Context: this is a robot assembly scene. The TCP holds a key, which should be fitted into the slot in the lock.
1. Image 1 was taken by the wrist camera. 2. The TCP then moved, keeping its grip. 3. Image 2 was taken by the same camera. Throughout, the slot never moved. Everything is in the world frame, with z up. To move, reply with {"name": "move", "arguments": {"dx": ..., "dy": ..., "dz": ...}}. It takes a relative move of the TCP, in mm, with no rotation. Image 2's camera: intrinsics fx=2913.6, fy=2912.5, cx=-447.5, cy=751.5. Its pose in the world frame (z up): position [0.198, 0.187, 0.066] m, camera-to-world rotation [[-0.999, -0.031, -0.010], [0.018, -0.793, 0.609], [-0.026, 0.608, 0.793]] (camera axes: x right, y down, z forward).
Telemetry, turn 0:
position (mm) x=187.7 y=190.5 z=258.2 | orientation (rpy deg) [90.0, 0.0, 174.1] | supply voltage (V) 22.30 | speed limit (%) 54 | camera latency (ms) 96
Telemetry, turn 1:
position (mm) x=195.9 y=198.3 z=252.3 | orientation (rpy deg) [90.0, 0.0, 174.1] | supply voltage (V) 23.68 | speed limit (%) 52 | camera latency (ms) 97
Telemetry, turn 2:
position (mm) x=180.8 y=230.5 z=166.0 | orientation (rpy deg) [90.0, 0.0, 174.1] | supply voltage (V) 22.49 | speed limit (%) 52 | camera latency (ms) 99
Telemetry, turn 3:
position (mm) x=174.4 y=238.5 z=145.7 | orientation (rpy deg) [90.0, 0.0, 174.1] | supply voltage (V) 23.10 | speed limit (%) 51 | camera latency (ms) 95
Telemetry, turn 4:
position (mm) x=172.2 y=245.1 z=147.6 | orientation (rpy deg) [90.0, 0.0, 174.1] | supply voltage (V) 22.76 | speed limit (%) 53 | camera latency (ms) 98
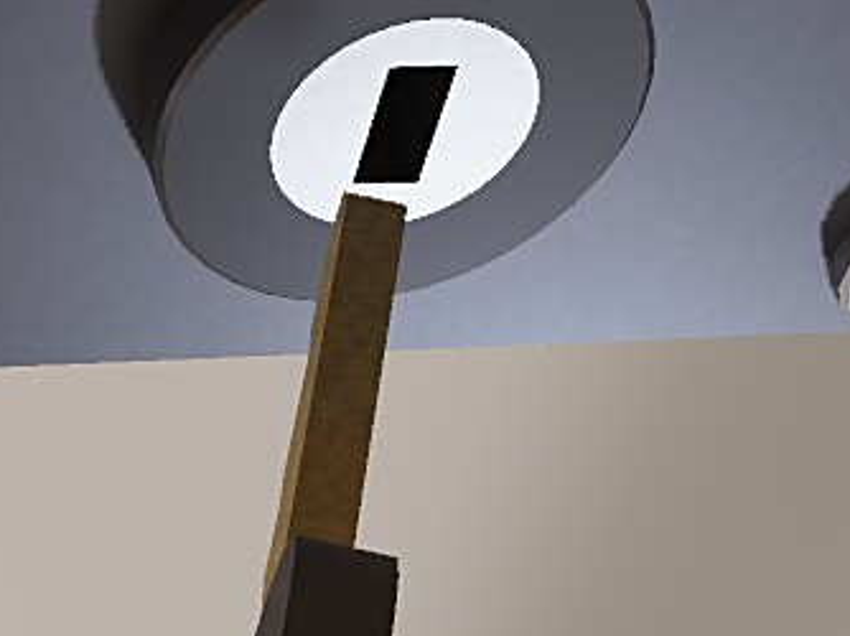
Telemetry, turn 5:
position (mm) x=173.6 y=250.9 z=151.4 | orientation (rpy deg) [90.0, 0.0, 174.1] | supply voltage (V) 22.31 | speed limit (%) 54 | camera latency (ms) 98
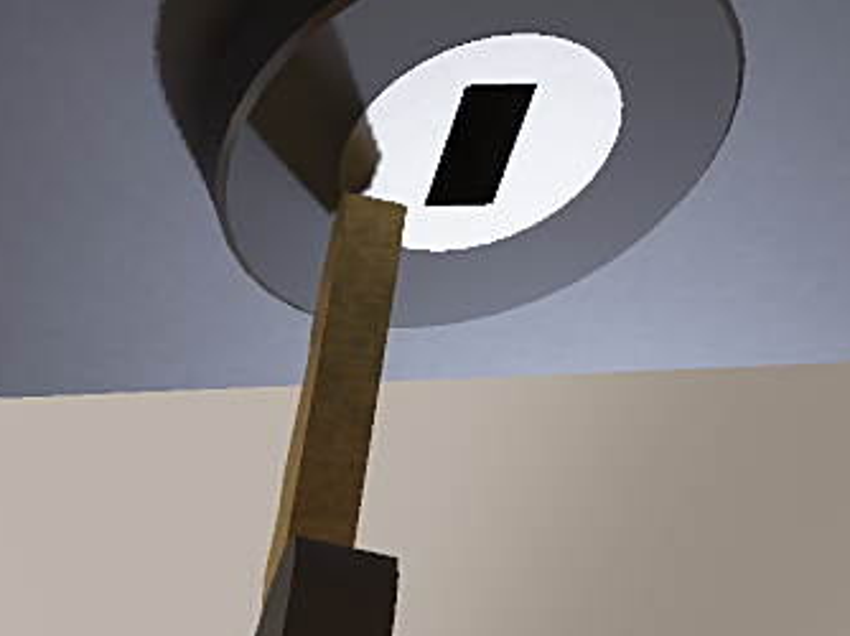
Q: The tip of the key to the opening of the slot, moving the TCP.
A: {"name": "move", "arguments": {"dx": -4.4, "dy": 1.1, "dz": -3.2}}

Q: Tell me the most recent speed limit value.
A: 54%

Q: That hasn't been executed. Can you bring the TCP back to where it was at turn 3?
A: {"name": "move", "arguments": {"dx": 0.8, "dy": -12.4, "dz": -5.7}}
